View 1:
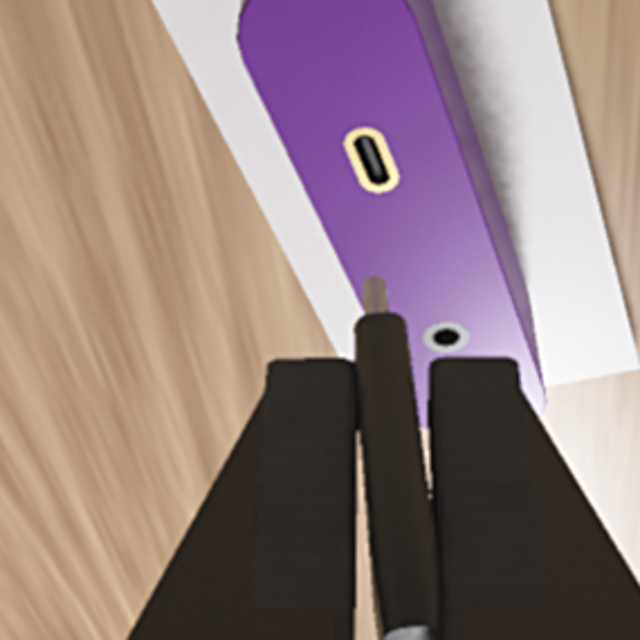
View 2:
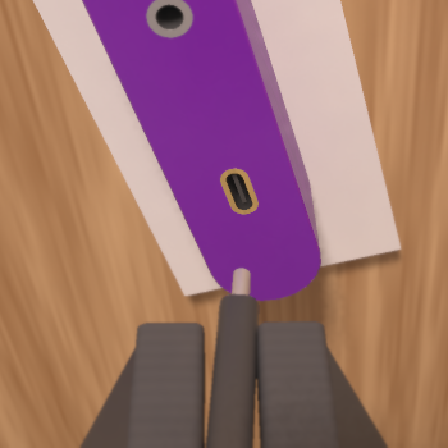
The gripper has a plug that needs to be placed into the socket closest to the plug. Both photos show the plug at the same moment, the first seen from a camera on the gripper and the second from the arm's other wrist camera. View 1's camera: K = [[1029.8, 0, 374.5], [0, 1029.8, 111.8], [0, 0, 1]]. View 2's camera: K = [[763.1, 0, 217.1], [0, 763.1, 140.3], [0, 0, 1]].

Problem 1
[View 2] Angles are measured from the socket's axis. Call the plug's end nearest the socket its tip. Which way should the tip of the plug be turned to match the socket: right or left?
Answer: Left
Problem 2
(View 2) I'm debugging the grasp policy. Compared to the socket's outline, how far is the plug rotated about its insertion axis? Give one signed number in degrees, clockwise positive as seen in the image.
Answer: 17°
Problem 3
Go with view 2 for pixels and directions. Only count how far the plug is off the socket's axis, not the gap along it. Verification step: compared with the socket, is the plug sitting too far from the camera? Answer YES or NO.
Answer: NO
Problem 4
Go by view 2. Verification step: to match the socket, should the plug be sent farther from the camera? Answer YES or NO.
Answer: YES
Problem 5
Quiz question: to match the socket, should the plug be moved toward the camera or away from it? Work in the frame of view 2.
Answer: Away from it
